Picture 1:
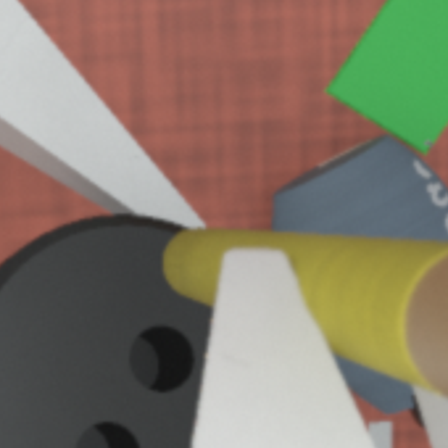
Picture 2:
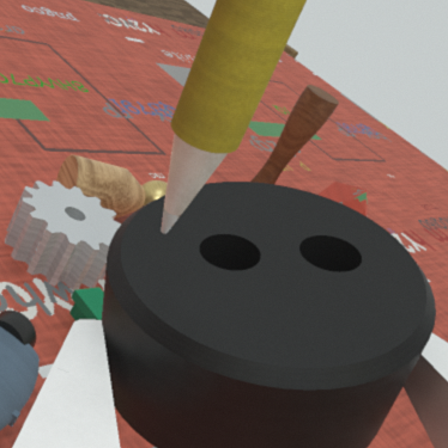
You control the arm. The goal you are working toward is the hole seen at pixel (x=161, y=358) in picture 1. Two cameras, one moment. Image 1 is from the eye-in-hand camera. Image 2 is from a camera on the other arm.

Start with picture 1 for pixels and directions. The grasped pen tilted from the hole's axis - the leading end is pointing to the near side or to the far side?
Far side
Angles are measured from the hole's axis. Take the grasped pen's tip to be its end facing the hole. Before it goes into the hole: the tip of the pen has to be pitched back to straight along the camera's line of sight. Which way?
Toward the lens
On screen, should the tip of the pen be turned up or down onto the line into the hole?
down
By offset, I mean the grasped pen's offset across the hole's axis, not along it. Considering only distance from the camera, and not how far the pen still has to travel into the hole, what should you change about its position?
Move it closer to the camera
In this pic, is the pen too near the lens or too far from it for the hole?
Too far
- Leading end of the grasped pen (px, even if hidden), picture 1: [181, 259]
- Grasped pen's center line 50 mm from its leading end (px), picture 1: [240, 271]
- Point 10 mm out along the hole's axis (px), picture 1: [179, 355]
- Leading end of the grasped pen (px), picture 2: [163, 231]
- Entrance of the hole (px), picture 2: [229, 251]
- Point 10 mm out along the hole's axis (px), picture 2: [242, 200]
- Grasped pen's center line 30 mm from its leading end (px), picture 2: [245, 37]
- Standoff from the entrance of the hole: 8.3 mm
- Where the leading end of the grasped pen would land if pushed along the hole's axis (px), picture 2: [157, 274]
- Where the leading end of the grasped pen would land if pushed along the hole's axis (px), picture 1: [166, 265]
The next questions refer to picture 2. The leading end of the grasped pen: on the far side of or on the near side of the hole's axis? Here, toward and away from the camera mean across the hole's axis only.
Near side
